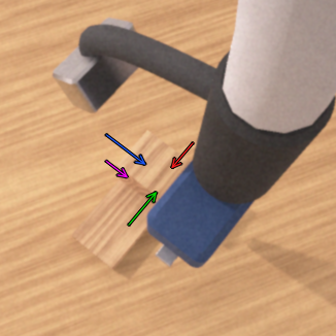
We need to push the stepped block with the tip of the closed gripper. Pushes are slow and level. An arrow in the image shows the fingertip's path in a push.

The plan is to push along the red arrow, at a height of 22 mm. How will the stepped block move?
It slides along with almost no turn.
